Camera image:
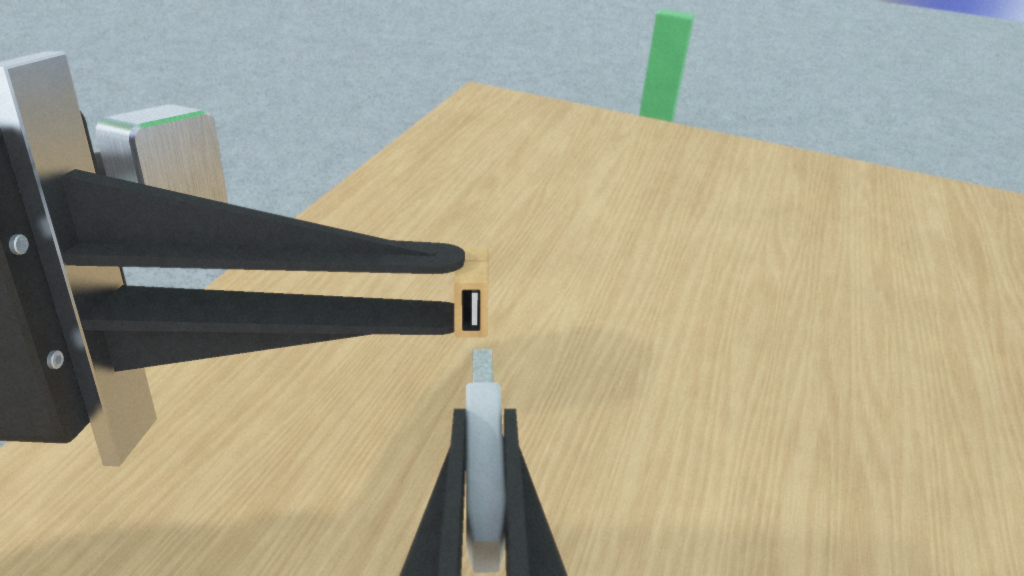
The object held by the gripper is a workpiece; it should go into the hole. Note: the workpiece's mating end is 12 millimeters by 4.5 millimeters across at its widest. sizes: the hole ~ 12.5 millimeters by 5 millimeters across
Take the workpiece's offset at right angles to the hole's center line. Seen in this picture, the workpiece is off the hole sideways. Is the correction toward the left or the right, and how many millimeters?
Toward the left, 3.1 mm
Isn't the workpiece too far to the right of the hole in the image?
Yes
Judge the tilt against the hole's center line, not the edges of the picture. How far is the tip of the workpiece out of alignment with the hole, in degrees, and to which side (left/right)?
1.7 degrees, left
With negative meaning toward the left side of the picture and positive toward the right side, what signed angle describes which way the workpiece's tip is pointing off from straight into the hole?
-1.7°
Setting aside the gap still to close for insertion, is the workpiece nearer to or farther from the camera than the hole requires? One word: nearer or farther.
farther
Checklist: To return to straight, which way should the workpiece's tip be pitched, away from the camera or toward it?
The tip should be pitched 9.4° away from the camera.
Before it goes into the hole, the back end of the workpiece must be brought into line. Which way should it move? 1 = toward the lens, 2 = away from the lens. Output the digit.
1
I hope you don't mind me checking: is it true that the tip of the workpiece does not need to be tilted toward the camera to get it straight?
Yes
